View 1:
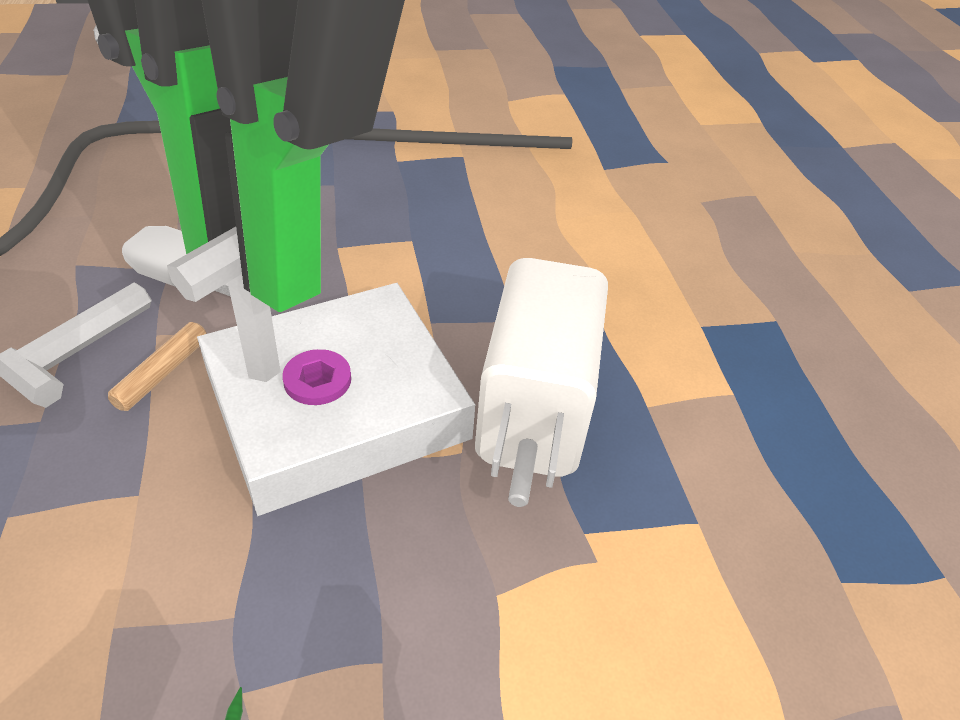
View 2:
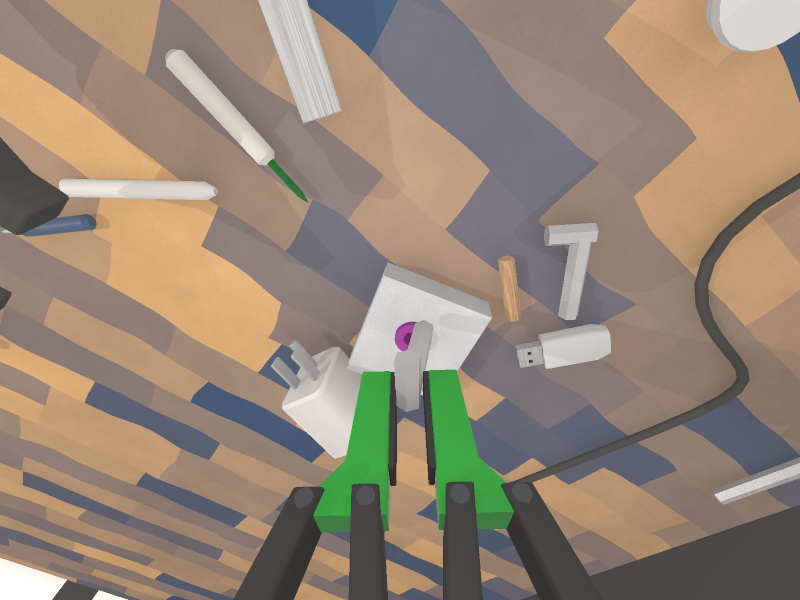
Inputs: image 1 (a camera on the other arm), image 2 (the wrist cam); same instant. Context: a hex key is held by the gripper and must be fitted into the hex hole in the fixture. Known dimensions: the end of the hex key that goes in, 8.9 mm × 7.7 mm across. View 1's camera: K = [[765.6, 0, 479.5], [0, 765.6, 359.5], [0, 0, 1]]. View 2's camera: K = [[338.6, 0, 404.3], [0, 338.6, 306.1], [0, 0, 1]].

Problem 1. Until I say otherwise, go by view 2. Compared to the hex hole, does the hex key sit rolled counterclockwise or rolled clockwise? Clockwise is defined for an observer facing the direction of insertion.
counterclockwise

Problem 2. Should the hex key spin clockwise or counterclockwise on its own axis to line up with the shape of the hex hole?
clockwise

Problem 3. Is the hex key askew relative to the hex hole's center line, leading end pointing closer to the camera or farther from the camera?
farther

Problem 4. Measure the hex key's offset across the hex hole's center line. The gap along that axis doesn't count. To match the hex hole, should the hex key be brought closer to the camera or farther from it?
Farther

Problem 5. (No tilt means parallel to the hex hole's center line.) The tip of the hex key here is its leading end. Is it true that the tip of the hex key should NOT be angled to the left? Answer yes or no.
no

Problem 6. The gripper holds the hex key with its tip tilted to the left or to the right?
The tip is tilted to the right.
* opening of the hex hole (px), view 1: (316, 373)
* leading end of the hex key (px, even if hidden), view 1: (263, 369)
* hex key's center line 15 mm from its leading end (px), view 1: (255, 330)
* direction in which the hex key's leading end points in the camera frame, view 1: [-0.10, 0.62, 0.78]
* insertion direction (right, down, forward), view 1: [-0.06, 0.69, 0.72]
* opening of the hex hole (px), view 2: (412, 340)
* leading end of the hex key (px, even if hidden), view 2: (424, 327)
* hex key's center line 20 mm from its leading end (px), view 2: (417, 355)
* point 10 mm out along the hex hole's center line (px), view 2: (411, 353)
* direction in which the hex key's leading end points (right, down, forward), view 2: [0.18, -0.47, 0.86]
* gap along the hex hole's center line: 6.4 mm
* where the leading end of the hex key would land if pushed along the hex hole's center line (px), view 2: (424, 319)
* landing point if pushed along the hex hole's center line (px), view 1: (267, 386)

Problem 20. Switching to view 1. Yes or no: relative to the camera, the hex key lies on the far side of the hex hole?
No

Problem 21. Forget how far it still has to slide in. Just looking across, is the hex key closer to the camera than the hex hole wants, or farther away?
closer
